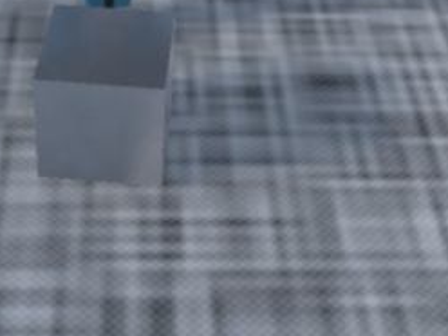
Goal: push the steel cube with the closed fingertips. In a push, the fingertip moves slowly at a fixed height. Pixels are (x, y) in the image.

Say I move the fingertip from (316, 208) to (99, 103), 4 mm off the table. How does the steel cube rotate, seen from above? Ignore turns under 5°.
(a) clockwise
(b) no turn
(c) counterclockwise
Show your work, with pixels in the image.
In the image, it goes mostly left.
The center of mass is at (107, 93). Projected to the push's height, it's at (107, 129).
The push's line passes above the center of mass.
Pushing left, above the center of mass, turns it counterclockwise.
Answer: c
